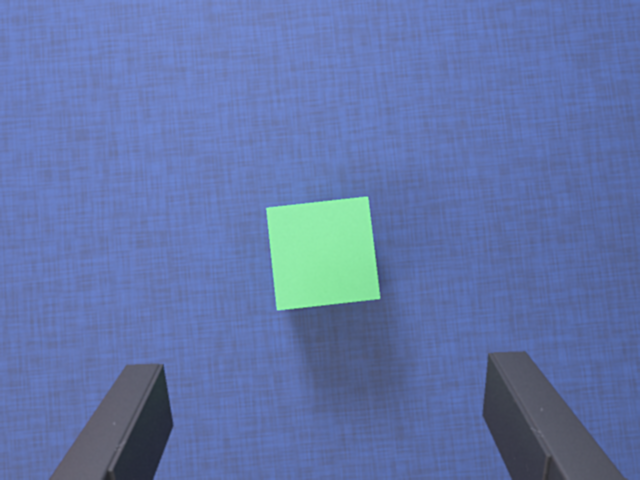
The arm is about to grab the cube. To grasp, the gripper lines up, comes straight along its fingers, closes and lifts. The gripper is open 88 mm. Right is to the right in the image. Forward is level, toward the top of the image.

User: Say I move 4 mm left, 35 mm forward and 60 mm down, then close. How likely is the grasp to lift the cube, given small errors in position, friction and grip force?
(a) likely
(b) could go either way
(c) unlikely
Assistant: b

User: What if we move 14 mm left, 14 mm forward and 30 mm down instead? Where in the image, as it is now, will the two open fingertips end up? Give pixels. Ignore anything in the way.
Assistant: (156, 334) and (414, 325)

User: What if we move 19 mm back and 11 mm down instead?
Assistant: (178, 451) and (474, 441)

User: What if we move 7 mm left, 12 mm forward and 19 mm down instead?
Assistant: (164, 343) and (441, 334)
